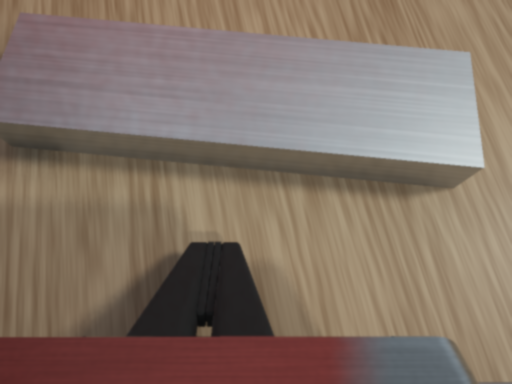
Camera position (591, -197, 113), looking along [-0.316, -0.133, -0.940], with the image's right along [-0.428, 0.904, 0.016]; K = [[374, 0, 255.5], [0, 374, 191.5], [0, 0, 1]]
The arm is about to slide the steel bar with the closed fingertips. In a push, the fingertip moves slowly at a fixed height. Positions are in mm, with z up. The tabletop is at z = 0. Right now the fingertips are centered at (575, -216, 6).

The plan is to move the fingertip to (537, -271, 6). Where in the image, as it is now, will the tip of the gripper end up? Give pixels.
(123, 76)

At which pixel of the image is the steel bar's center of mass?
(236, 100)

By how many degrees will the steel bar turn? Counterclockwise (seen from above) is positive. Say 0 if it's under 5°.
-20

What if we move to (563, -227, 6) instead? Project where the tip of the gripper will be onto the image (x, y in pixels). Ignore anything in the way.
(200, 196)

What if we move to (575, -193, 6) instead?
(287, 281)
